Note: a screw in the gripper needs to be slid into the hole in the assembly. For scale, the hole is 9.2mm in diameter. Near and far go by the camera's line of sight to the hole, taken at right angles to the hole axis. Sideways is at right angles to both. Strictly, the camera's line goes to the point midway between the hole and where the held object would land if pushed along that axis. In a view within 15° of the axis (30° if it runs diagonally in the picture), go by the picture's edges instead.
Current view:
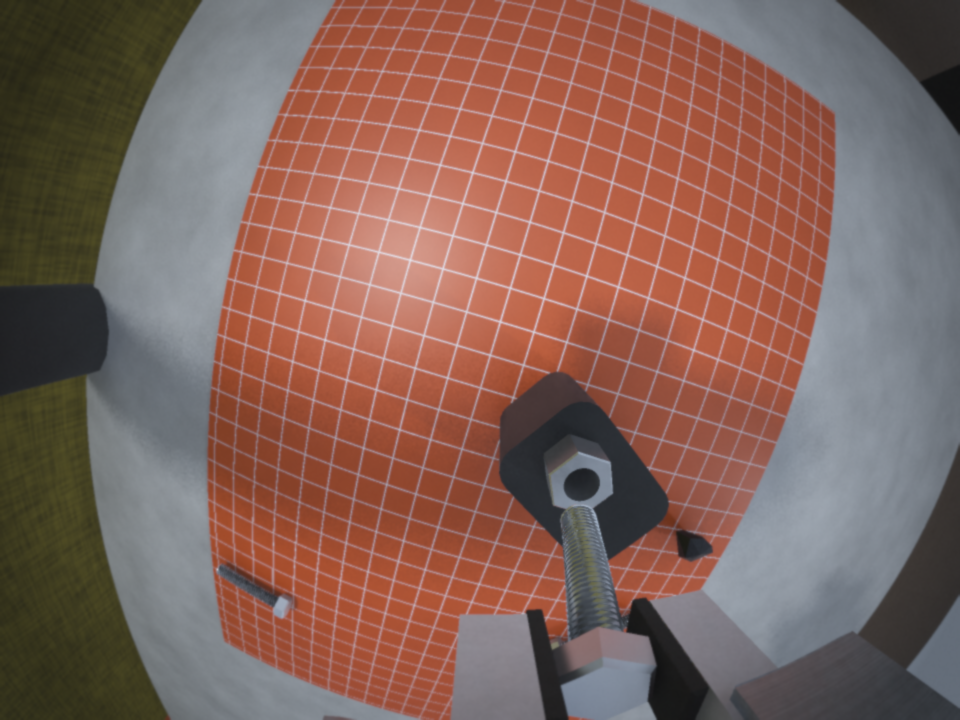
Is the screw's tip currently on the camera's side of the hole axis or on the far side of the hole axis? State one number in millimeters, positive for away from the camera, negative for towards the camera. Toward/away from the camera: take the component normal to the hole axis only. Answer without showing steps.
0.7

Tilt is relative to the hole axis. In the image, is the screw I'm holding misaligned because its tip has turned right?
Yes

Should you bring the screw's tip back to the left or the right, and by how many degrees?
The left, 4°

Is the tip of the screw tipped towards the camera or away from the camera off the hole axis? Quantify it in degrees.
4° away

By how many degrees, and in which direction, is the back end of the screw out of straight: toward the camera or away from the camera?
4°, toward the camera
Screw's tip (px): [578, 518]
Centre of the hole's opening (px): [581, 485]
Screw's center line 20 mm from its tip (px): [587, 573]
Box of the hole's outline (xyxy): [563, 468, 600, 501]
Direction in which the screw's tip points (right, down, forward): [0.14, -0.11, 0.98]
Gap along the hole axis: 12.6 mm
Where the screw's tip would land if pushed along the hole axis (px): [569, 492]
